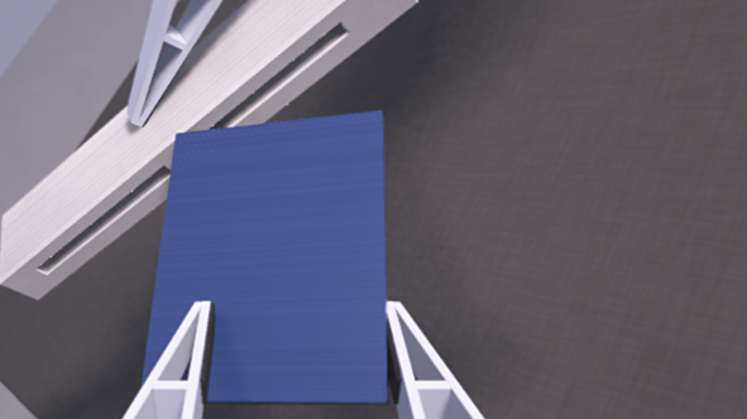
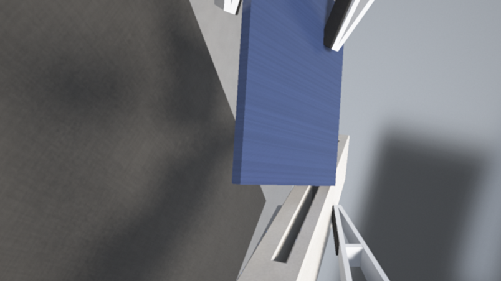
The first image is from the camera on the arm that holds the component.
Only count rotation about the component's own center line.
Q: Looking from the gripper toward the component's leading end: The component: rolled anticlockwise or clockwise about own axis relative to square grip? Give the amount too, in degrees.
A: 15 degrees anticlockwise
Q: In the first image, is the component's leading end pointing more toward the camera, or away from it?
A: away
